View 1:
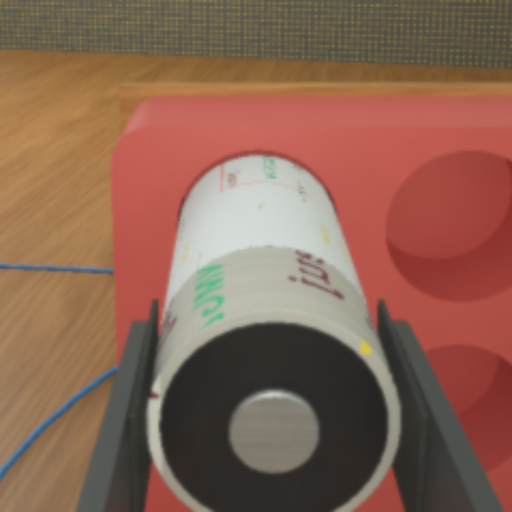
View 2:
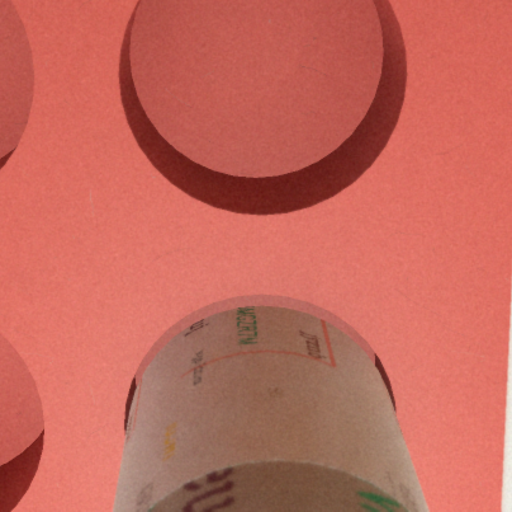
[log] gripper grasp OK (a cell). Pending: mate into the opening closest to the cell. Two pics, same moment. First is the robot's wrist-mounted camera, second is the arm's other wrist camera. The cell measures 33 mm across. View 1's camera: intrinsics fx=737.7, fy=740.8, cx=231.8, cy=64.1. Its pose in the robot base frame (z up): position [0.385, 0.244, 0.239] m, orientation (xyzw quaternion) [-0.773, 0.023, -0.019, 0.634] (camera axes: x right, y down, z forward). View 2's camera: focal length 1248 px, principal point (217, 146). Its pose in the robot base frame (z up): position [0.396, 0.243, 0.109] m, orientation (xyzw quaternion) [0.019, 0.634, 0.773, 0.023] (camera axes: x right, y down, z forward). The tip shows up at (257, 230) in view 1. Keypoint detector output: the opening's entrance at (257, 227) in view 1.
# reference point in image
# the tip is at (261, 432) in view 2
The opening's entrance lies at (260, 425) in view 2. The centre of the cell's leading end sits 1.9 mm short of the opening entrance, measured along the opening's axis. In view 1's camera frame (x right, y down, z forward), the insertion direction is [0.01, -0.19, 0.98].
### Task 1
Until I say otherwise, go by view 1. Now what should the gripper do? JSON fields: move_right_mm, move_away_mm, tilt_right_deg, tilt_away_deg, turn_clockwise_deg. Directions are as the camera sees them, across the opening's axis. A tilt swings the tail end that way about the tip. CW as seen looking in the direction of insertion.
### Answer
{"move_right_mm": 0.0, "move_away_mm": 0.1, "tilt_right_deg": 0, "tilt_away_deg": 0, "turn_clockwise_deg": 0}
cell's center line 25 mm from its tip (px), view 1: (262, 289)
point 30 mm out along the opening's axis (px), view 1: (262, 299)
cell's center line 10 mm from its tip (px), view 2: (264, 468)
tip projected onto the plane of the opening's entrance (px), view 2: (260, 425)
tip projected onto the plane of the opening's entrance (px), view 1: (257, 226)
